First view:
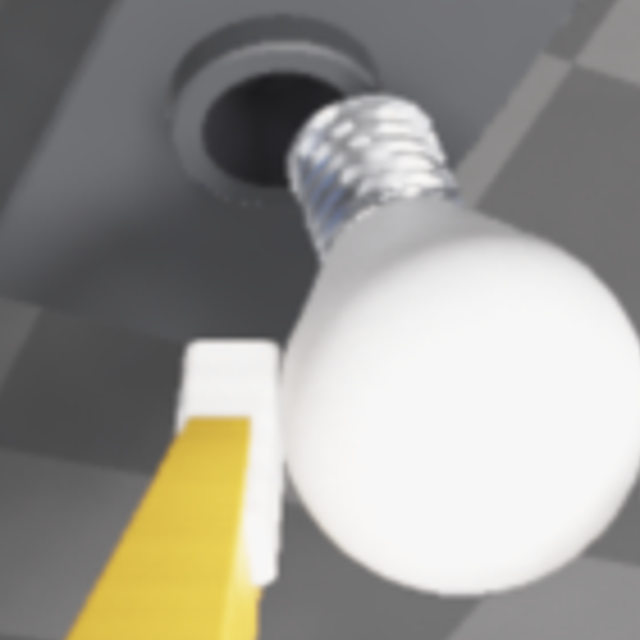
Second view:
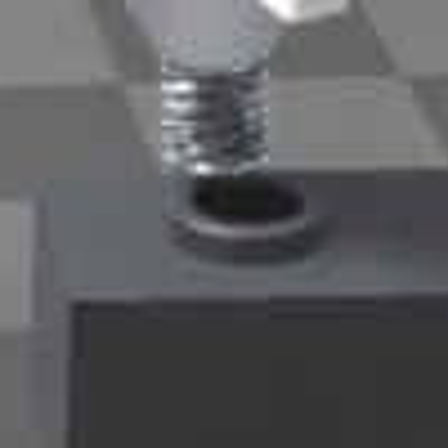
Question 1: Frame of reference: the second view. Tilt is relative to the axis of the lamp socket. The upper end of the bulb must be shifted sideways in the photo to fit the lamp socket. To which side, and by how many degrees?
Right, 5°

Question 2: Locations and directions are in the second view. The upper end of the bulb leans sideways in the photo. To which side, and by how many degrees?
Left, 5°

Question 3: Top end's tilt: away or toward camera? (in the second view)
away

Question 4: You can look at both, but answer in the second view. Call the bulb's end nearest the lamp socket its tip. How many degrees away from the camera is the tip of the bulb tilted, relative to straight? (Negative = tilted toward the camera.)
-8°

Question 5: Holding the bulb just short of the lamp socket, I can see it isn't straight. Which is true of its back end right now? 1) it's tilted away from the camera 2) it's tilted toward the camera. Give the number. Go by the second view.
1

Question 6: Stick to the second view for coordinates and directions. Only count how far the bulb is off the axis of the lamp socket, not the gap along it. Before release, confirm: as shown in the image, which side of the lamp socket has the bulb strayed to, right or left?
Left

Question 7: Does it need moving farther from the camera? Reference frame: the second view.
No.

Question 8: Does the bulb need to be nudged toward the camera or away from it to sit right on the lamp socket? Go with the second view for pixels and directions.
Toward it
